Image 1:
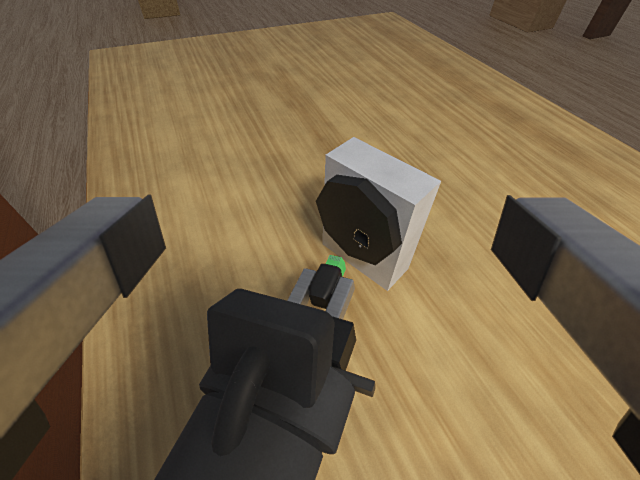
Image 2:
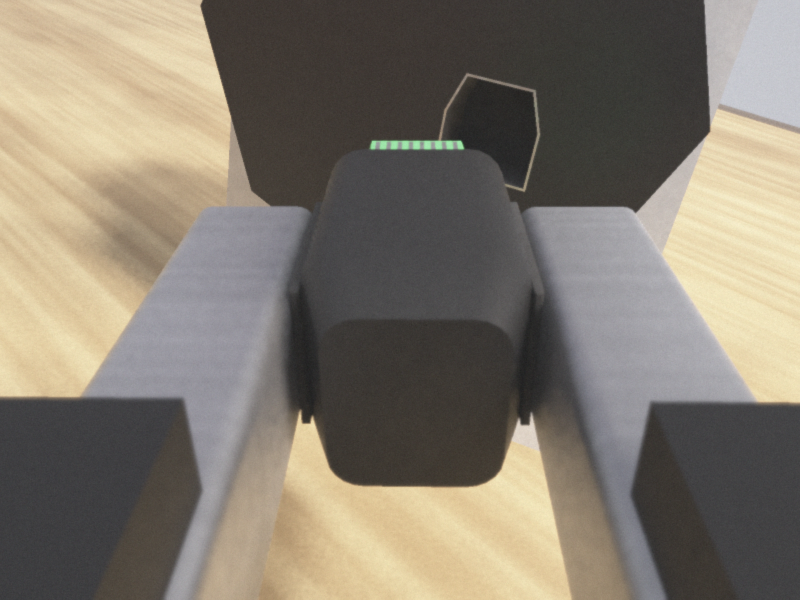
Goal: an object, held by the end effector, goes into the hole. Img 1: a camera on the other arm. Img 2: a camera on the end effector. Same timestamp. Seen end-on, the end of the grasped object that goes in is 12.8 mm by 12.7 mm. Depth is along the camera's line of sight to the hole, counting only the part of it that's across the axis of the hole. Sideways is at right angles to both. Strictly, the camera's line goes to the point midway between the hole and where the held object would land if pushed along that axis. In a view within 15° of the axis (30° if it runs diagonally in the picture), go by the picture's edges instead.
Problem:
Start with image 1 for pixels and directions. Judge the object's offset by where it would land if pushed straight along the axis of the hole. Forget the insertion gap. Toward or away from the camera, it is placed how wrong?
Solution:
Too far away from the camera
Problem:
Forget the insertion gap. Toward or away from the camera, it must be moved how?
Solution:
Toward the camera
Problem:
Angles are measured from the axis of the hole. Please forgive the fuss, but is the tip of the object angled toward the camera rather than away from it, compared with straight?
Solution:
No
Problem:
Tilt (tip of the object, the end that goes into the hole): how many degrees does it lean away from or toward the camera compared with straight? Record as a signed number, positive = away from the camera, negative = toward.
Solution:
7°
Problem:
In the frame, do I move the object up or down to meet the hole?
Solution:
up
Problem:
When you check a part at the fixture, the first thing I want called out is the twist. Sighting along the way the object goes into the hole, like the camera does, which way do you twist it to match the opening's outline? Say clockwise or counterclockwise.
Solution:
clockwise
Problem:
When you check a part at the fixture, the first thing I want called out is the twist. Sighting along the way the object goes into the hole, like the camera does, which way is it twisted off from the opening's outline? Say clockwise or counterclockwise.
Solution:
counterclockwise
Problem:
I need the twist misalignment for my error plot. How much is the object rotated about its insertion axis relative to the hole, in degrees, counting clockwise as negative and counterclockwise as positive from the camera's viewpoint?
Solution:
10°
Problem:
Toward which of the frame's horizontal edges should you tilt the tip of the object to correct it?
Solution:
Toward the bottom edge
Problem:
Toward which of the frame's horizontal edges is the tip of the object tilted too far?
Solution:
Toward the top edge
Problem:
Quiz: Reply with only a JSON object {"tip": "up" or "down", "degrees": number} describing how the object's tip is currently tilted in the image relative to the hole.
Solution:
{"tip": "up", "degrees": 20}
